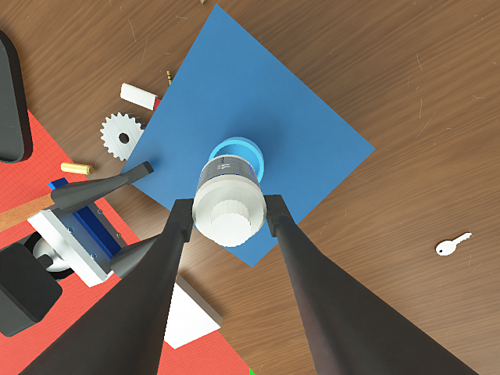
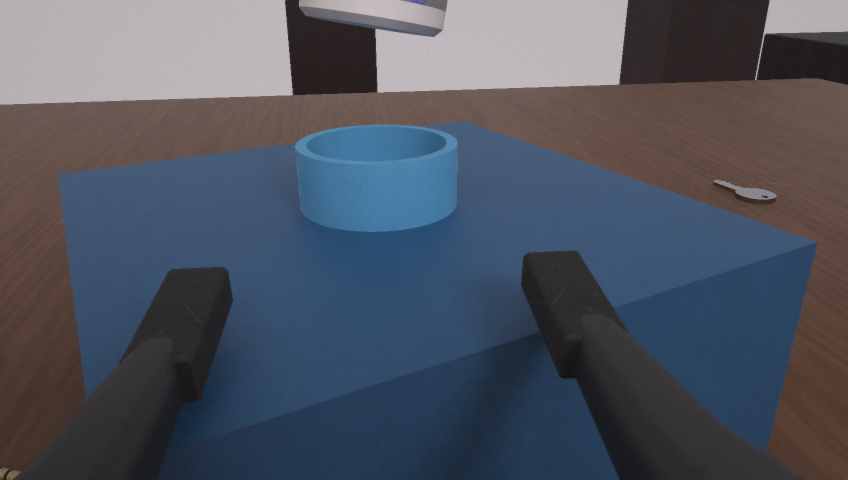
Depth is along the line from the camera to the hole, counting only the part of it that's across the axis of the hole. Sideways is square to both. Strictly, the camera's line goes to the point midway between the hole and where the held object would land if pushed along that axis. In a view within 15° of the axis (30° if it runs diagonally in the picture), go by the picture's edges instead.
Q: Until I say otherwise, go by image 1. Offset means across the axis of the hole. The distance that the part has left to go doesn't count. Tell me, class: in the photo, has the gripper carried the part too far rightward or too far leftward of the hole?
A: It has carried it too far leftward.
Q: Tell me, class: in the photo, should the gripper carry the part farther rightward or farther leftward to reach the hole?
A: It should carry it farther rightward.
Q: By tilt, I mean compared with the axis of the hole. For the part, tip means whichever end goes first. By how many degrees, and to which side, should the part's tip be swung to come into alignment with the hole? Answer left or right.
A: 11 degrees, right
